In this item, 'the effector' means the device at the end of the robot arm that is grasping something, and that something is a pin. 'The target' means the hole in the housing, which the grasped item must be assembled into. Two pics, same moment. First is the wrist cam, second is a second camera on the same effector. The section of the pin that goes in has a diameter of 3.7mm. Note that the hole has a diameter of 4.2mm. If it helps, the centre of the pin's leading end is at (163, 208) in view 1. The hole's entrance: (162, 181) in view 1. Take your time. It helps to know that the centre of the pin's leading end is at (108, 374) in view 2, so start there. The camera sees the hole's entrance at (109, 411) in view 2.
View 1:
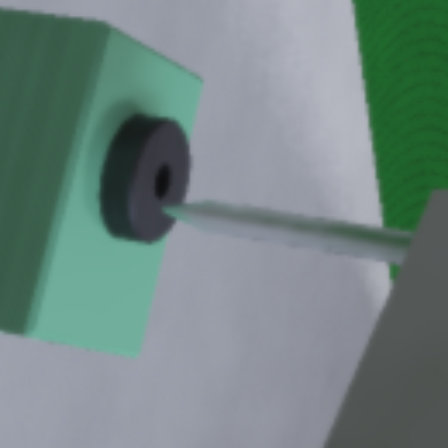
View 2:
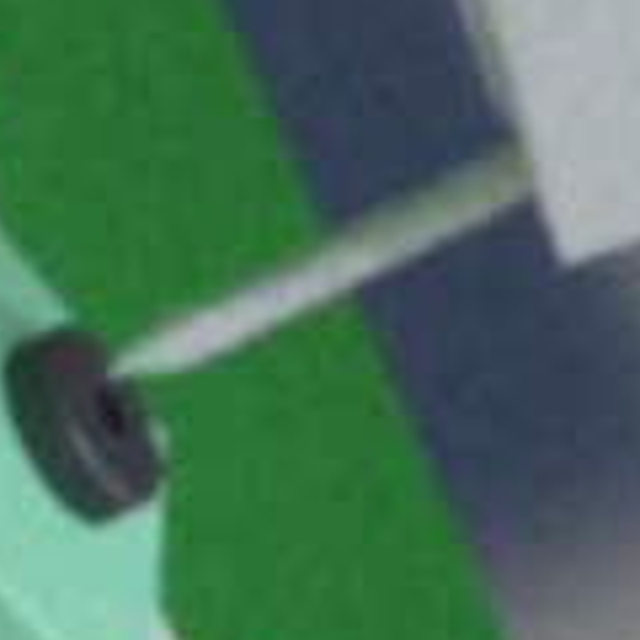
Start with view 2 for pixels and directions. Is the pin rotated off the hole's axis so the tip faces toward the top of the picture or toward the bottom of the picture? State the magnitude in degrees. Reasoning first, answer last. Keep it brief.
Tip at (108, 374)
30 mm back along its center line: (489, 185)
If it were straight, that would be at (489, 185)
The difference has a component of 0.0 px toward the top of the picture
At about 14.95 px/mm, that's 0.0 / 14.95 = 0.0 mm
Its rear end leans asin(0.0 / 30) = 0° that way
Final answer: 0 degrees
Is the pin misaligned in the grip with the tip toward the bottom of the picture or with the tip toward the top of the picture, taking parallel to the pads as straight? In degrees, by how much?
0 degrees
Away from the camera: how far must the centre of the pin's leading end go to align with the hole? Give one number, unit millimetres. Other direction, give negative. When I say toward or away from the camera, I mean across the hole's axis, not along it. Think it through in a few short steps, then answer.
View 2: tip at (108, 374), hole at (109, 411)
View 1: tip at (163, 208), hole at (162, 181)
Let g be the gap along the axis, d the offset away from view 2's camera, and s the offset downward in view 2
s ≈ -2.4 mm
In view 2 it looks 1.1 mm out along the axis: 0.93 g + 0.36 d = 1.1
In view 1 it looks 3.0 mm across the axis (down is positive): -0.8 d + 0.6 s = 3.0
Solving: g = 3.3 mm, d = -5.5 mm
Final answer: 5.5
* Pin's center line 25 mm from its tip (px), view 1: (367, 242)
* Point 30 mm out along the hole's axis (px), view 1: (401, 218)
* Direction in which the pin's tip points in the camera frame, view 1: [-0.95, -0.09, 0.30]
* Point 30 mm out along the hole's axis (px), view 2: (473, 232)
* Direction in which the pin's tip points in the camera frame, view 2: [-0.89, 0.42, 0.17]
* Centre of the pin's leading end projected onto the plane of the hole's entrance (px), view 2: (68, 394)
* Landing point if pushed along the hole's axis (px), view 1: (137, 204)
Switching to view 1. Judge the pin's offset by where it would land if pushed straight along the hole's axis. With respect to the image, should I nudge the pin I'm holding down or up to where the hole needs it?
up
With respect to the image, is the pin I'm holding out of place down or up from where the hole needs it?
down
